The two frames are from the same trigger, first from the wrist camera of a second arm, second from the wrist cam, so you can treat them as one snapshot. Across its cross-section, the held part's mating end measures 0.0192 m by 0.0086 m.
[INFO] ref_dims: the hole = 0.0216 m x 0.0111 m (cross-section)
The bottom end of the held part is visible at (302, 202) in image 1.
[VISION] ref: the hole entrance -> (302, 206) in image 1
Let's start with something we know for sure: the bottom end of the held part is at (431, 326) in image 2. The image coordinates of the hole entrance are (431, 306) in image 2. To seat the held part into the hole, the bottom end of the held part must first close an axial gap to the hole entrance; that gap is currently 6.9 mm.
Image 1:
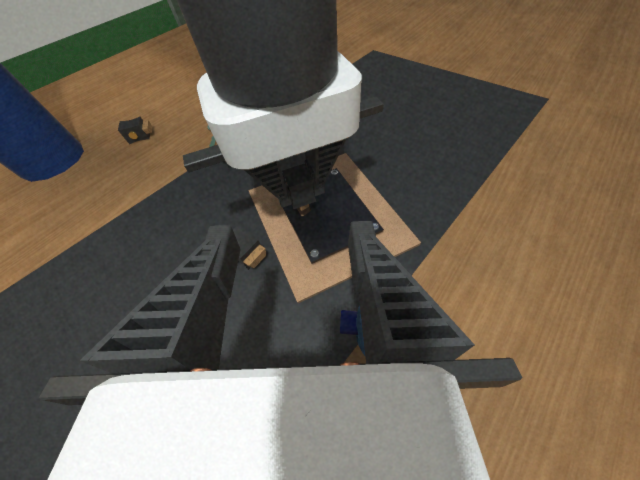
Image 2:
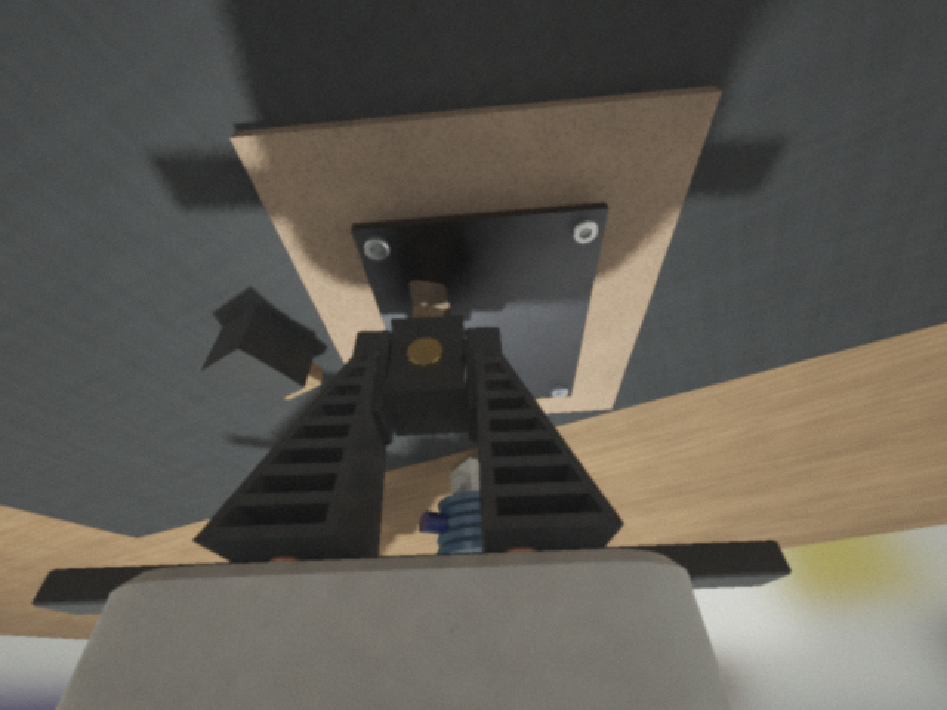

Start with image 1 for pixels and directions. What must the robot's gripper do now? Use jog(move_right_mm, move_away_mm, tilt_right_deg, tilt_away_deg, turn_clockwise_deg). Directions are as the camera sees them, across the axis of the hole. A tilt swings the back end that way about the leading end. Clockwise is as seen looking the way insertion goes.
jog(-0.4, 1.7, -1, -1, -3)
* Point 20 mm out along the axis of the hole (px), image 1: (299, 190)
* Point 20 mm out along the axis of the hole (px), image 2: (428, 356)
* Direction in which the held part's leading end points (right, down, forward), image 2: [-0.05, -0.75, 0.66]
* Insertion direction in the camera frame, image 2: [-0.04, -0.76, 0.64]
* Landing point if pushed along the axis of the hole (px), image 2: (431, 310)
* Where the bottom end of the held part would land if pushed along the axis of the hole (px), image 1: (303, 207)

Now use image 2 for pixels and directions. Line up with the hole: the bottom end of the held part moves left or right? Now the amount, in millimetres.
0.3 mm left

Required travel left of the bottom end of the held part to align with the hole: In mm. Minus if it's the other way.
0.3
